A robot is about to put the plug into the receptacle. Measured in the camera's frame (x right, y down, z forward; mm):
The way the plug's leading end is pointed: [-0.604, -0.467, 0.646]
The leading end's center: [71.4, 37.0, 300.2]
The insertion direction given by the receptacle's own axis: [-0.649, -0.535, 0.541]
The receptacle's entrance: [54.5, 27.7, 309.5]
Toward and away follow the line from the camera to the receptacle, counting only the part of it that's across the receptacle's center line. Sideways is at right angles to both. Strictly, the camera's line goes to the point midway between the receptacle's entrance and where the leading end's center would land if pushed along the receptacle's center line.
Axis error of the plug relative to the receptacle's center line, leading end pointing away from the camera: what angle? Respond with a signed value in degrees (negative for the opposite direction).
+7
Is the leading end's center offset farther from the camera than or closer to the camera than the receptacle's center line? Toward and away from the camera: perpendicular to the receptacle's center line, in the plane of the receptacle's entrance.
farther
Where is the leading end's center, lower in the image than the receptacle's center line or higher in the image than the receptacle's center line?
higher
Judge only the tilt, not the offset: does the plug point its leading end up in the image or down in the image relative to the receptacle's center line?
down
